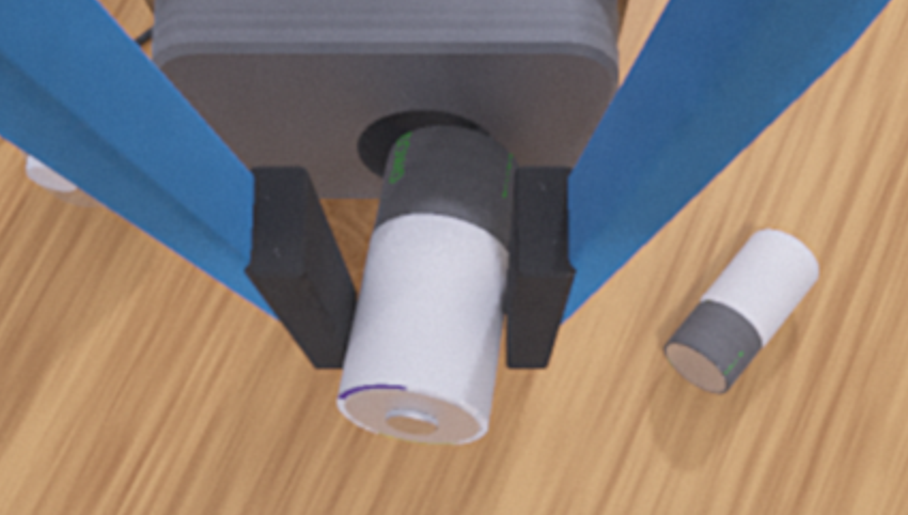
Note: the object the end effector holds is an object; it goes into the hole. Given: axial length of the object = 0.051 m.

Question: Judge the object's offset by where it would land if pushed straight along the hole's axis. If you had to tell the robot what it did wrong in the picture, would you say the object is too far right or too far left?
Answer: I'd say it's too far right.
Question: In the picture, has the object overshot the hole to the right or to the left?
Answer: It has overshot to the right.
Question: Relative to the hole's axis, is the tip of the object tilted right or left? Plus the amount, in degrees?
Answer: 9° right
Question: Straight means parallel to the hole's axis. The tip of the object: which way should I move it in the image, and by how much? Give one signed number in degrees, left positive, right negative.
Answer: 9°
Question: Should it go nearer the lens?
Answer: No
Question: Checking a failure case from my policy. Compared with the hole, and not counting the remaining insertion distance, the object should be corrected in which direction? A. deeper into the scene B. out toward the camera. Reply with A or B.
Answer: A
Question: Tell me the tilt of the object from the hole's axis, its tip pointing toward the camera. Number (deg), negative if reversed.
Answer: -8
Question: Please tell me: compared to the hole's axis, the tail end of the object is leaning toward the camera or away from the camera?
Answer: toward
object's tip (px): [456, 174]
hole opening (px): [427, 153]
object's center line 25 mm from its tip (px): [435, 290]
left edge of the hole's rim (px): [357, 151]
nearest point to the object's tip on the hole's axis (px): [427, 179]
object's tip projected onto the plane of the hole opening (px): [456, 148]
